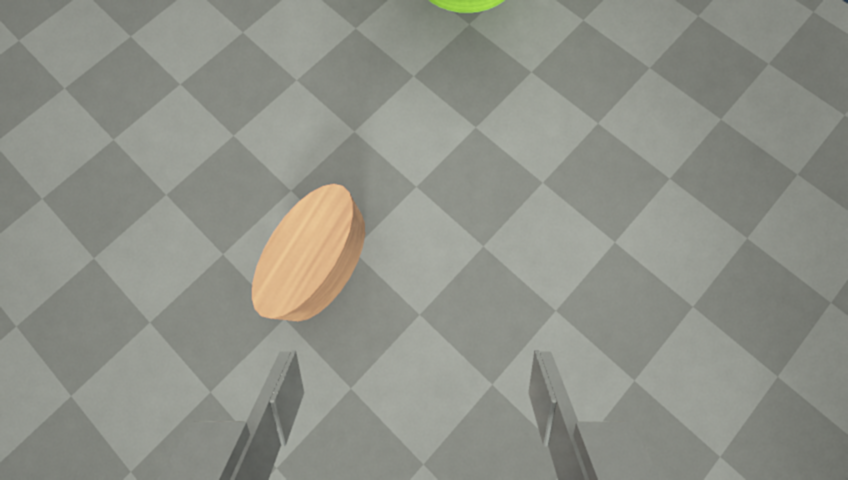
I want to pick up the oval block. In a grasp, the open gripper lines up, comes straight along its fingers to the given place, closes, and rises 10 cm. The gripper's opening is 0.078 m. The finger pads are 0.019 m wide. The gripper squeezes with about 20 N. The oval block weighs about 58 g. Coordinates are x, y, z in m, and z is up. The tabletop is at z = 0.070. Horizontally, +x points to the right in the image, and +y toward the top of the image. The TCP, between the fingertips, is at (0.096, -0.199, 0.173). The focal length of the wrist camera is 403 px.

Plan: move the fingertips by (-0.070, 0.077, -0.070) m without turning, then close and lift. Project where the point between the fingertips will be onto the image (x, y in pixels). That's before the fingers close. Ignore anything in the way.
(293, 215)

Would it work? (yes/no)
yes
